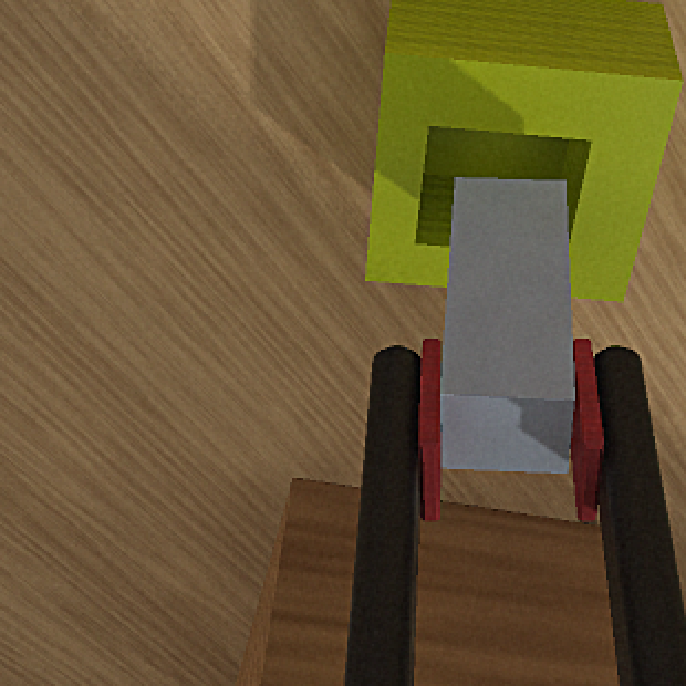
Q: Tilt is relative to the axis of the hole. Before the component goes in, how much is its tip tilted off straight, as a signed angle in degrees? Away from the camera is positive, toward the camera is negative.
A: -3.7°
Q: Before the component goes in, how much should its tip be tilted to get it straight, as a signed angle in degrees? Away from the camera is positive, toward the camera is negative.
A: +3.7°
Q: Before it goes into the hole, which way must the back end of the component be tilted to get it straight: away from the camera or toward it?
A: The back end must be tilted 3.7° toward the camera.
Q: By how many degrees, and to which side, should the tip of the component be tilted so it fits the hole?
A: 2.2° to the left
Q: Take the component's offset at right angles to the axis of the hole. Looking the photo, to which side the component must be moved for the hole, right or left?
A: Left
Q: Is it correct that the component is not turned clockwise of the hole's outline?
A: Yes
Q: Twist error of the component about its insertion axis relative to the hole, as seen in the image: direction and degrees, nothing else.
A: counterclockwise 6.2°
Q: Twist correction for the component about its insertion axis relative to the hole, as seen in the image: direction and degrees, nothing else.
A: clockwise 6.2°
